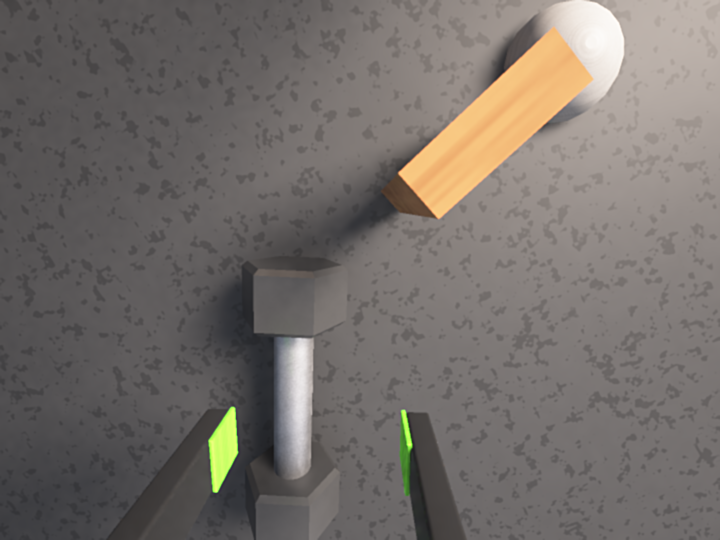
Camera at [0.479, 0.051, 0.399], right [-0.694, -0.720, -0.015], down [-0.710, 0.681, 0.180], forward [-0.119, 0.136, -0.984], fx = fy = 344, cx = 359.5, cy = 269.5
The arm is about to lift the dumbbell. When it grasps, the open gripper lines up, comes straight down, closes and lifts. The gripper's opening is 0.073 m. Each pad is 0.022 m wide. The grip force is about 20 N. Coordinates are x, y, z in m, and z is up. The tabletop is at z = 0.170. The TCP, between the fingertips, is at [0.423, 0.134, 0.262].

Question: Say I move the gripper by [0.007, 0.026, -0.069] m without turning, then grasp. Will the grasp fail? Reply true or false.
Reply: false

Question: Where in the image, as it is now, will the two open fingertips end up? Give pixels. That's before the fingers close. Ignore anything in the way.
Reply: [240, 380] and [352, 381]

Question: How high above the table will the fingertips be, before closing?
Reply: 0.024 m

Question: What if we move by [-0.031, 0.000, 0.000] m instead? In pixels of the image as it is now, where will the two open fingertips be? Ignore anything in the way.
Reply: [286, 474] and [446, 477]

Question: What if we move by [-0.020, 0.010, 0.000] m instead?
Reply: [253, 471] and [413, 474]

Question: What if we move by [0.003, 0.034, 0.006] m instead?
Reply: [176, 481] and [340, 484]

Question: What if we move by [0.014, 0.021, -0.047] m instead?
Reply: [225, 385] and [350, 387]
